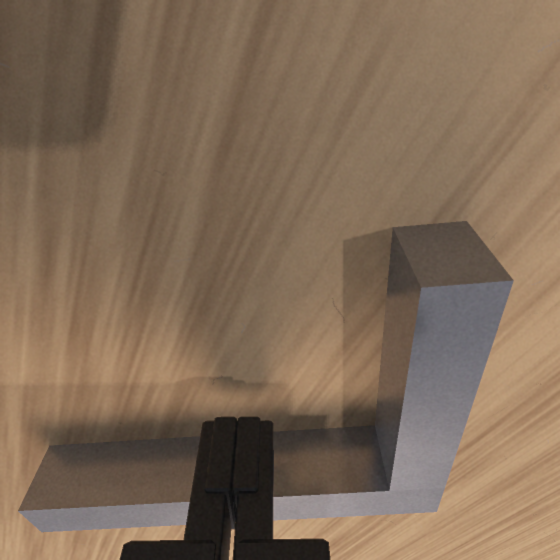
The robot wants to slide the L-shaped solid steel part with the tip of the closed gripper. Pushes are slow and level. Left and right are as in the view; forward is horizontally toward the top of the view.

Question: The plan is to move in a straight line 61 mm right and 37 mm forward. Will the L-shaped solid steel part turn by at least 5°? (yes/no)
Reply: yes

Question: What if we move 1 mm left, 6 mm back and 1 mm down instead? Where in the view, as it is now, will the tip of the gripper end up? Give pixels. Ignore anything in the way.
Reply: [236, 446]

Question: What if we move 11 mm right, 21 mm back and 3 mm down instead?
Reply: [280, 466]

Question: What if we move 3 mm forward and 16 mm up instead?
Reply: [234, 492]
